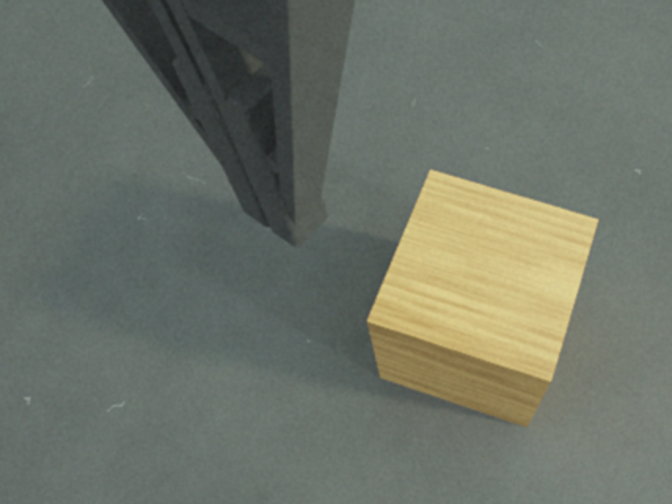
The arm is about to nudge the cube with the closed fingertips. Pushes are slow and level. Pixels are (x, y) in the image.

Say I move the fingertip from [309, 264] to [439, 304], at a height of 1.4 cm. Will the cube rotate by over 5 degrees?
No
